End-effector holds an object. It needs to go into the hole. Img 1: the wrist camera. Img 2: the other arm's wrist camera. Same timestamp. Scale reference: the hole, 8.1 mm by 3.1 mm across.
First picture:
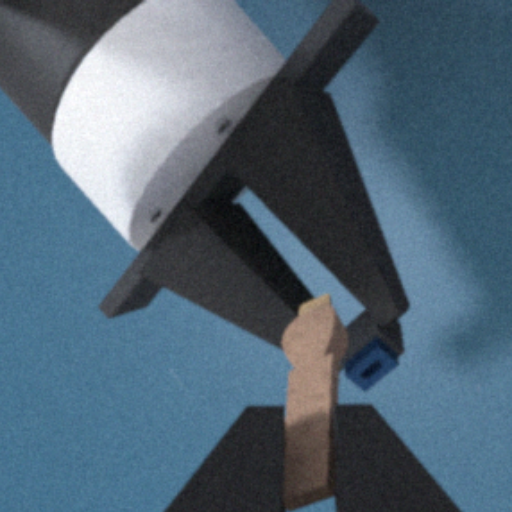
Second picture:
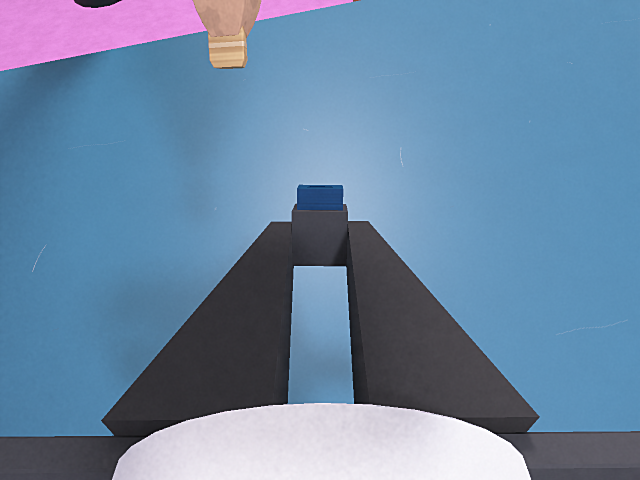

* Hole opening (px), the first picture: [371, 370]
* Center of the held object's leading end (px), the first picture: [317, 302]
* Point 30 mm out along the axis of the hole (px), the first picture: [375, 434]
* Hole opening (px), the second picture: [320, 186]
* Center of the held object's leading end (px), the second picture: [230, 67]
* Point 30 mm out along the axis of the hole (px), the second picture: [321, 82]
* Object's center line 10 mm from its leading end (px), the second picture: [227, 10]
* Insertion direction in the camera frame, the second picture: [-0.01, 0.96, 0.28]
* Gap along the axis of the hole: 2.86 cm
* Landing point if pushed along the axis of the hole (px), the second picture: [238, 209]
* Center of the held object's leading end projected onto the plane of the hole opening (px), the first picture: [320, 249]

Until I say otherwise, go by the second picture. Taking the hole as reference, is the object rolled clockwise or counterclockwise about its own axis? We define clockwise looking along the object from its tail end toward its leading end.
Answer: Clockwise

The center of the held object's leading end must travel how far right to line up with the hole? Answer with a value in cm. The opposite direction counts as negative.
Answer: +2.12

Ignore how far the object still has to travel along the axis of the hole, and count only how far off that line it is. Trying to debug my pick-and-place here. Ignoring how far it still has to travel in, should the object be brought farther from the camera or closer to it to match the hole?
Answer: Farther
